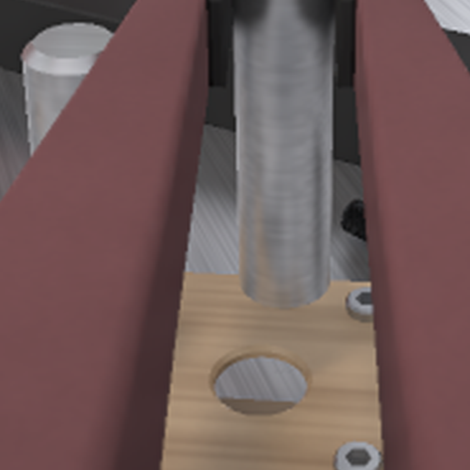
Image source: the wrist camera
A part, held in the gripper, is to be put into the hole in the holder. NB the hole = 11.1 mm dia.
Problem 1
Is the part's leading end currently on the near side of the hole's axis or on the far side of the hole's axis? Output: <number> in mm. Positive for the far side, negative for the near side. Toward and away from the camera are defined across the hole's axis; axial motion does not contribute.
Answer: +5.0
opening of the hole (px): (260, 378)
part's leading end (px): (285, 287)
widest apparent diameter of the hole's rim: 93 px
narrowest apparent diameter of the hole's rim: 64 px
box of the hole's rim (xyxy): [214, 347, 307, 412]
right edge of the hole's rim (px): (307, 378)
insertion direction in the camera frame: [-0.01, 0.91, 0.41]
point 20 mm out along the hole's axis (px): (259, 238)
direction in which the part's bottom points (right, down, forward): [0.00, 0.91, 0.40]
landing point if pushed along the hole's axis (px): (284, 350)
